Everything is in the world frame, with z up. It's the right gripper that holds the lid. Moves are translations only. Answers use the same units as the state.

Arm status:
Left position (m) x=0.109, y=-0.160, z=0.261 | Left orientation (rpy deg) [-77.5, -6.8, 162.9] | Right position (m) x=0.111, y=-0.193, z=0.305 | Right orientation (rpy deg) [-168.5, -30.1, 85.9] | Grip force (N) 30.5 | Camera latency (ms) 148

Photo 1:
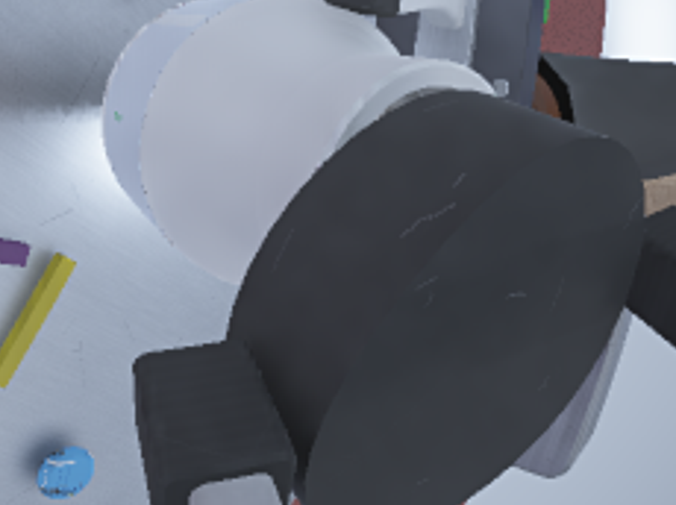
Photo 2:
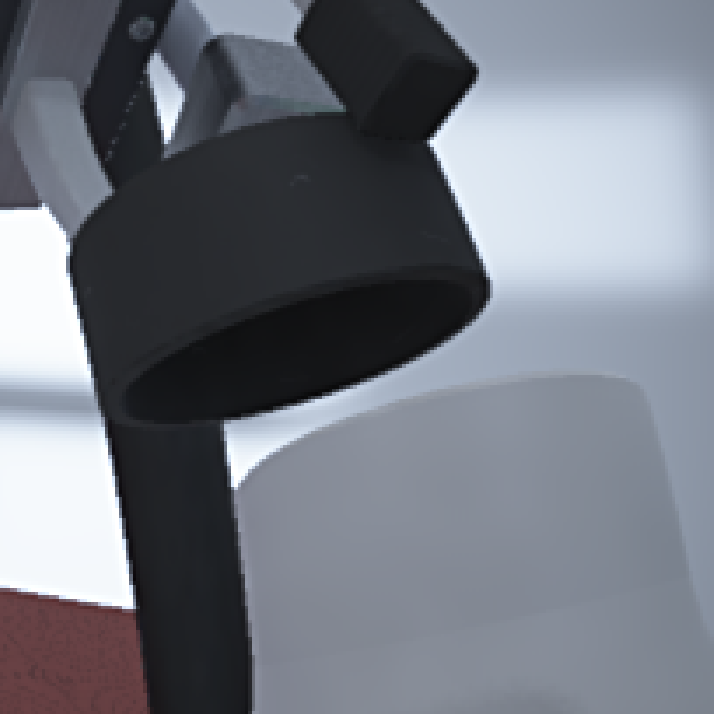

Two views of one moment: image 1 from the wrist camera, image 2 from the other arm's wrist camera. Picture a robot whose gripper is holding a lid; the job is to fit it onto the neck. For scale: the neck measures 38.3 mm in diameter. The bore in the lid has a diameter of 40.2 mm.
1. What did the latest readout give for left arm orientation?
[-77.5, -6.8, 162.9]

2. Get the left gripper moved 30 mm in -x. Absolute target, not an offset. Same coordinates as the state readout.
x=0.079, y=-0.160, z=0.261
